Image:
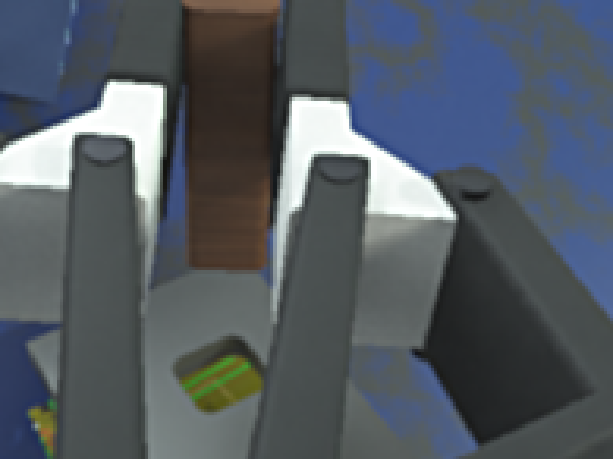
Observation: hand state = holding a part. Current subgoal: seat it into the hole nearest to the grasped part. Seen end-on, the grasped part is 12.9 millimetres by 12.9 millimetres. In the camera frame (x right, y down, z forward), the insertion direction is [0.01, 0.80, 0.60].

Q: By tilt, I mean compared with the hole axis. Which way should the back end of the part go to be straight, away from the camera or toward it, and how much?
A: Away from the camera, 2.1 degrees.
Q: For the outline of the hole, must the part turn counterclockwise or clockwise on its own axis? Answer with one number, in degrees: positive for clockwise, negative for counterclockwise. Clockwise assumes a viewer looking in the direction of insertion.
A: -31.6
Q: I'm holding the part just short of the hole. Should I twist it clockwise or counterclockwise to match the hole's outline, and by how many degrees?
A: Counterclockwise, 31.6 degrees.
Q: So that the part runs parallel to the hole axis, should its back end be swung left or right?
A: Left
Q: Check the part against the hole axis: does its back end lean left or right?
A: Right
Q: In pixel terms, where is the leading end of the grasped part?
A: (227, 242)
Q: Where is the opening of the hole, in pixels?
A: (221, 373)
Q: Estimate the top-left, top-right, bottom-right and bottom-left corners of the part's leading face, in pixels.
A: (190, 213), (268, 217), (266, 272), (184, 269)
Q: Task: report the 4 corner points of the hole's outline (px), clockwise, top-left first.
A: (165, 363), (237, 330), (278, 382), (204, 419)
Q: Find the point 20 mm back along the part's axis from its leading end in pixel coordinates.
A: (229, 147)
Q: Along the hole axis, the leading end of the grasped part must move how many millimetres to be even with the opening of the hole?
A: 30 mm
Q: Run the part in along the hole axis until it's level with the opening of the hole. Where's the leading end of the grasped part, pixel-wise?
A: (237, 365)
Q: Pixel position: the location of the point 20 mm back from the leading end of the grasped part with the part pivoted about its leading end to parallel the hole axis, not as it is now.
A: (219, 145)
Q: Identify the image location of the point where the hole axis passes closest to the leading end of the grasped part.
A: (210, 249)
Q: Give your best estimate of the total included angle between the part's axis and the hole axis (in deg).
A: 4.6
